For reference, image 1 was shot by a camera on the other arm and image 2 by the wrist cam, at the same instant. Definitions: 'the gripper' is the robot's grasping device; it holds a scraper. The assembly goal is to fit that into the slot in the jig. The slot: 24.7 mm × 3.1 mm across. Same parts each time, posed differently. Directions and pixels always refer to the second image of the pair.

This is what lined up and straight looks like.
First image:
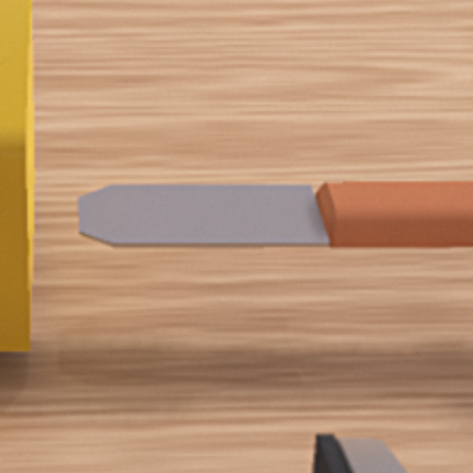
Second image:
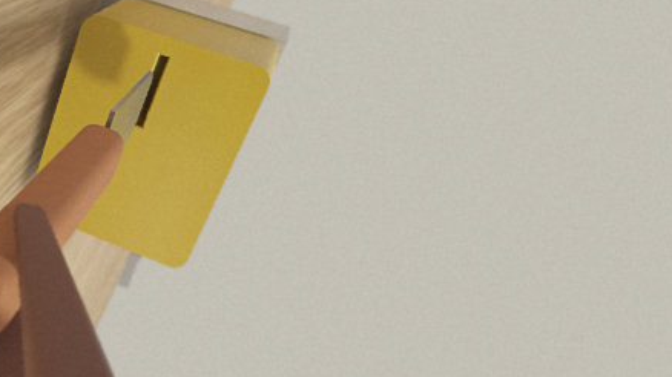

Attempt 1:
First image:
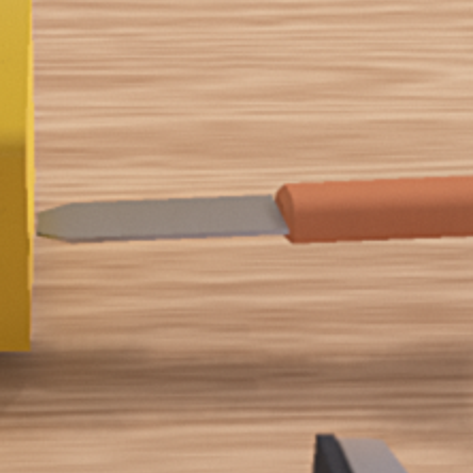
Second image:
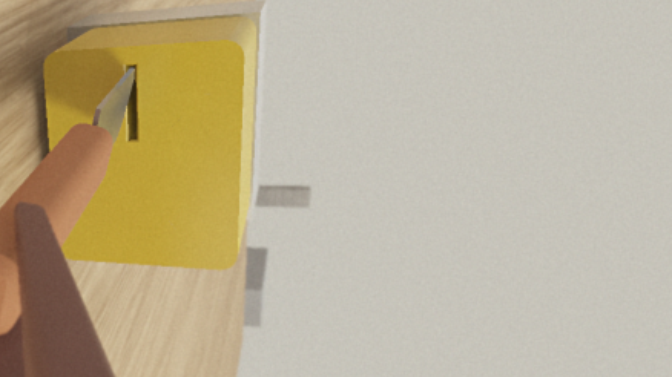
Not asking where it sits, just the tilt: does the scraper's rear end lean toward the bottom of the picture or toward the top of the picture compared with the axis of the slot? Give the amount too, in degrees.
0 degrees
